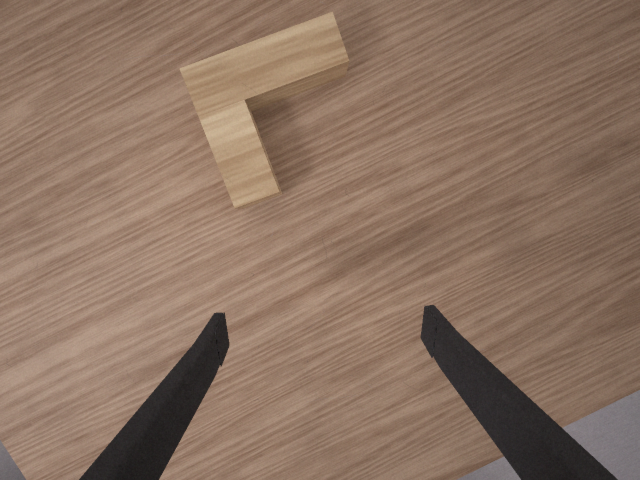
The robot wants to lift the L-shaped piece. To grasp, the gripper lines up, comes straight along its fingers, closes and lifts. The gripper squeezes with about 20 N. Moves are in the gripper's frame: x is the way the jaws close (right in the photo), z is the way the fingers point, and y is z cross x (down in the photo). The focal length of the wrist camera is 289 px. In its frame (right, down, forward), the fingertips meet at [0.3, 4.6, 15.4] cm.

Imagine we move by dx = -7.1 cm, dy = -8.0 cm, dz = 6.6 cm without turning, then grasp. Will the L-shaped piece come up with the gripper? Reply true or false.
true
